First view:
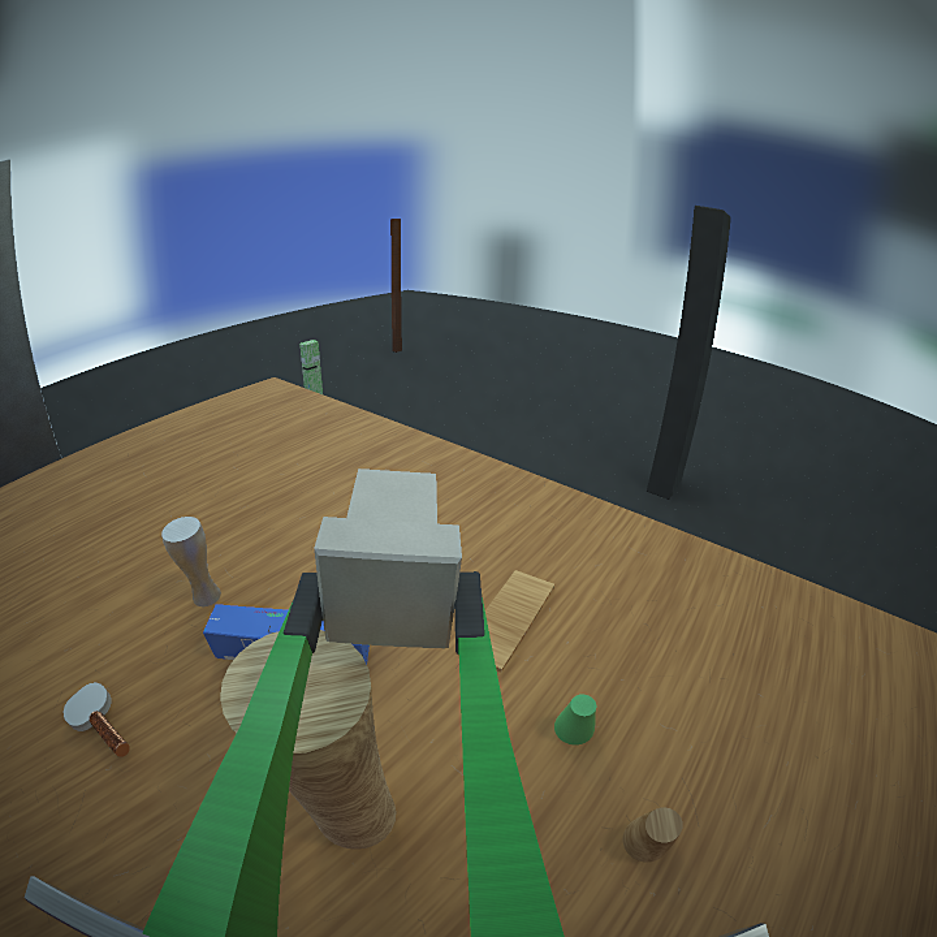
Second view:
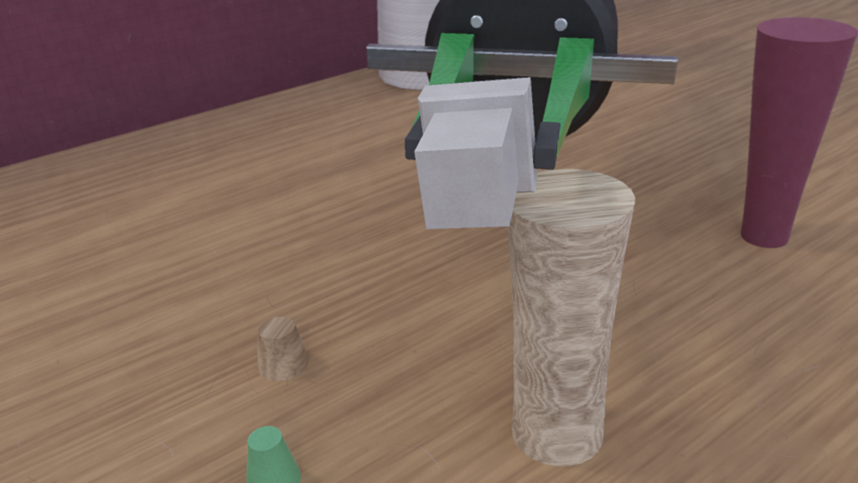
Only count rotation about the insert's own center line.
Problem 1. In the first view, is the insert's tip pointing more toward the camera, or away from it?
Away
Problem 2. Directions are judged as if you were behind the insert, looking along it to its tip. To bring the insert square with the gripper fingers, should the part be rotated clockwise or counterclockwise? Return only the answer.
Counterclockwise
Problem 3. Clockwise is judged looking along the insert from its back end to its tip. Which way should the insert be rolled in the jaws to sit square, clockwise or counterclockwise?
Counterclockwise
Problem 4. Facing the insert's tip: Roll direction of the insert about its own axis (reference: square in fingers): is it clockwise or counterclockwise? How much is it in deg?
7 degrees counterclockwise
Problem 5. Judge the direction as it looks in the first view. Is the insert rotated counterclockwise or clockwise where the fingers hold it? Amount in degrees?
7 degrees clockwise
